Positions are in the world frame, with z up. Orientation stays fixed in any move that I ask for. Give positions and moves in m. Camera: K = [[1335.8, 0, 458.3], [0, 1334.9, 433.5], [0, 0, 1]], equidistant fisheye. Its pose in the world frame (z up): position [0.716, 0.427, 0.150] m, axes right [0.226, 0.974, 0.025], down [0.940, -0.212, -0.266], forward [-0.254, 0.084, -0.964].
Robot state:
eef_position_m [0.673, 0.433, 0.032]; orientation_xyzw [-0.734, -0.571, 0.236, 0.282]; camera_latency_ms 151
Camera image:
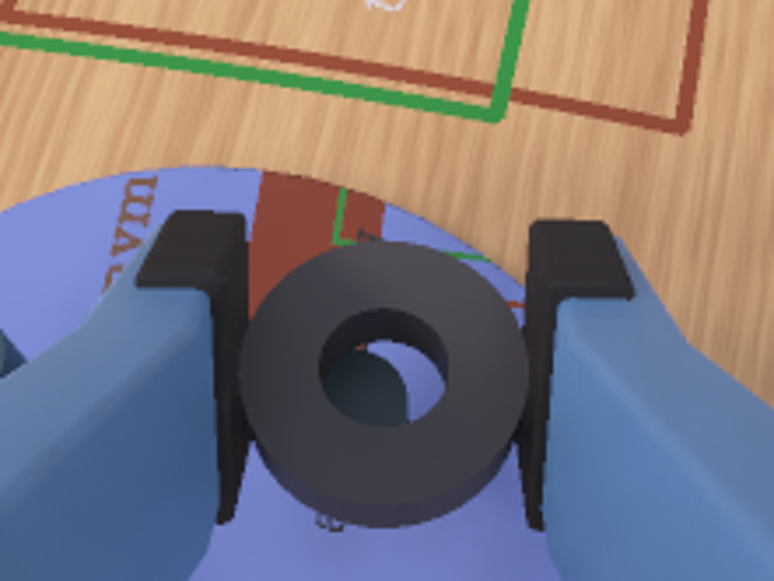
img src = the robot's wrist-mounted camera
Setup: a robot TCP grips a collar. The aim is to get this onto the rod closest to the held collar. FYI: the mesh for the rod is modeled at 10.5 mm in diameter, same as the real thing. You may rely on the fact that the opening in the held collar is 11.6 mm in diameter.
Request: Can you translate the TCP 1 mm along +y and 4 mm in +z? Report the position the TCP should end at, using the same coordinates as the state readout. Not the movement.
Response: [0.673, 0.434, 0.036]

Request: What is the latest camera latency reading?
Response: 151 ms
